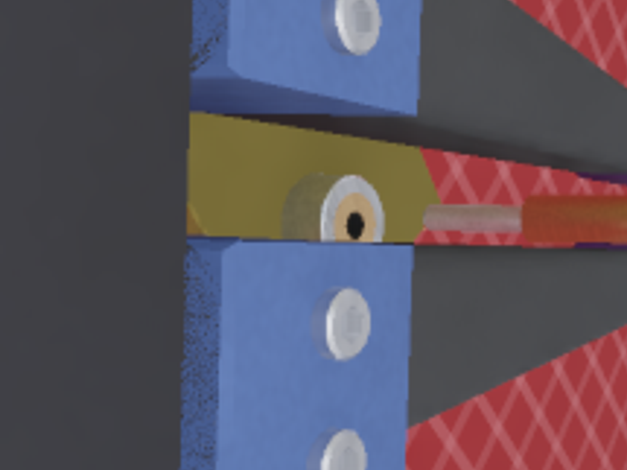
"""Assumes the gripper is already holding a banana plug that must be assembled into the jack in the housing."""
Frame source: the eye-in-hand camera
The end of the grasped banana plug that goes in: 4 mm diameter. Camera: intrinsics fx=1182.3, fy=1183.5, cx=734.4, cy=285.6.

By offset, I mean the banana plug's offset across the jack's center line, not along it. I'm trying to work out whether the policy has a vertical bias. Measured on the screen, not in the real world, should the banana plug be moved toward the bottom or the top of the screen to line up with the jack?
Bottom

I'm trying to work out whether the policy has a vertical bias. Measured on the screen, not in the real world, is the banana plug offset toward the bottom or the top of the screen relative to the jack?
Top

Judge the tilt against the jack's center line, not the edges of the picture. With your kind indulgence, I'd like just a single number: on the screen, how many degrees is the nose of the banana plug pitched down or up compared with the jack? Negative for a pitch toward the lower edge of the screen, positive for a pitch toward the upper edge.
-2.0°

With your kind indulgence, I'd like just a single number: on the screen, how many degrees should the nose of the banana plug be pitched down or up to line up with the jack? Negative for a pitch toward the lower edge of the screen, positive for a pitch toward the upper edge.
+2.0°

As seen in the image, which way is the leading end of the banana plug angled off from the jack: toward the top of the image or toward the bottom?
bottom

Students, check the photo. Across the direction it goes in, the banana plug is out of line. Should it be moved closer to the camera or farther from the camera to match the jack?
Closer
